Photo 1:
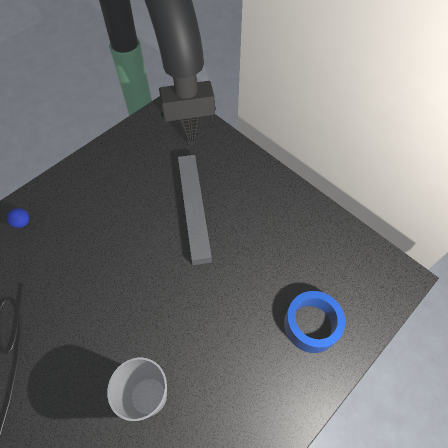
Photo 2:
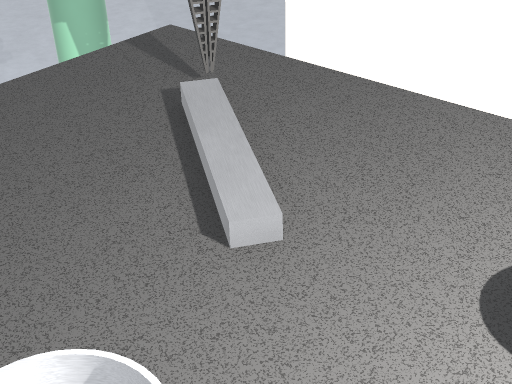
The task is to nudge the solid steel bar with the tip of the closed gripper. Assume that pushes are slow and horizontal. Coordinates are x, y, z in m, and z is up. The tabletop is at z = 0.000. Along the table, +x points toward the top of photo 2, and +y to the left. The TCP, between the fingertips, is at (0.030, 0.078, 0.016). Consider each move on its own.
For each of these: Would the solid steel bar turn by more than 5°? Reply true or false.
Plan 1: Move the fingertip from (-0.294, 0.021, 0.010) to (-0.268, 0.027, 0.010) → false
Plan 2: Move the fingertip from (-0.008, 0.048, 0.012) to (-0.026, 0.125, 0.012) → true
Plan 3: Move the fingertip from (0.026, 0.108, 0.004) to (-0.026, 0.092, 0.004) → false
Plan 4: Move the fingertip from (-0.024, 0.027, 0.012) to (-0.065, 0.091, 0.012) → true
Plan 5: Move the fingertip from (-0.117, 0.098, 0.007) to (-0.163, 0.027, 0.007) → false
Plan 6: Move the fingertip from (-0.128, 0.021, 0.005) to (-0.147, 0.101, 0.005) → true
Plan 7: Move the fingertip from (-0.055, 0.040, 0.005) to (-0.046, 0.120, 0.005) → true
